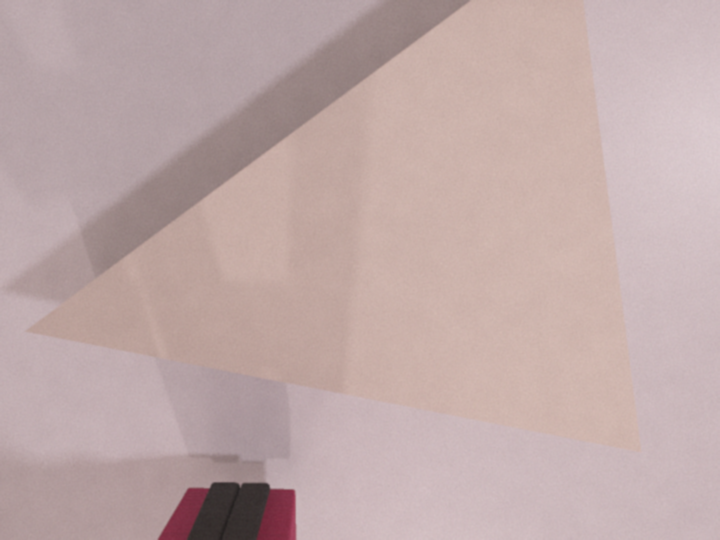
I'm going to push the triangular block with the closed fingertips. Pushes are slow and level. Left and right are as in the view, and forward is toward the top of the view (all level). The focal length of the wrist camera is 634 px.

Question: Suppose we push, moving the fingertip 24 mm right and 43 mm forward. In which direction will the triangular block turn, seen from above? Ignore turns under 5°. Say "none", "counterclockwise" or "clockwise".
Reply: none
